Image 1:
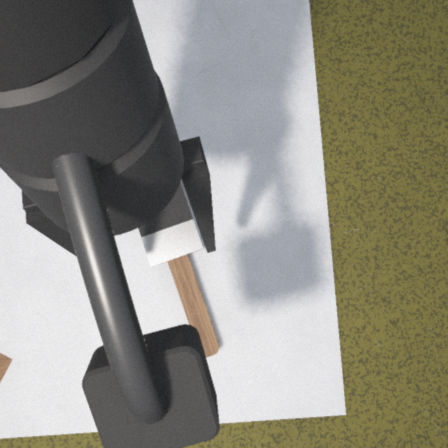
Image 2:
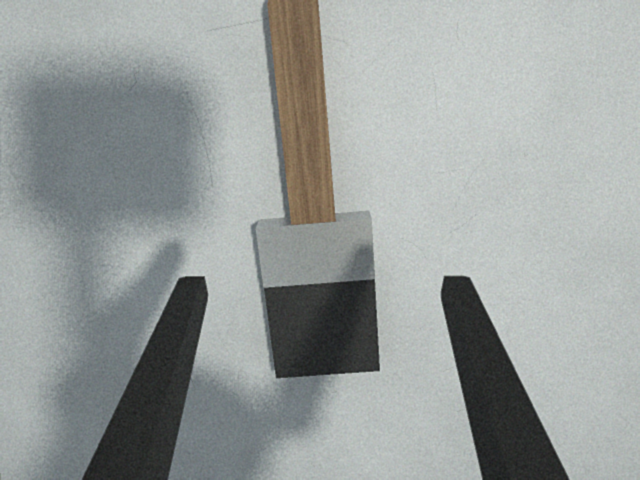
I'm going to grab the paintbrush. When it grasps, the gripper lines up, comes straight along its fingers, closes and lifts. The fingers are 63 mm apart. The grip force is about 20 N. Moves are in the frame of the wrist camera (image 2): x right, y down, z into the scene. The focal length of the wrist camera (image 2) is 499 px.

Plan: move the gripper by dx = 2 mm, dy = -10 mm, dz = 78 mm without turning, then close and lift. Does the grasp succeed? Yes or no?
Yes

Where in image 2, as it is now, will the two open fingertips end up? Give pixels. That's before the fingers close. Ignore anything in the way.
(252, 245) and (401, 245)
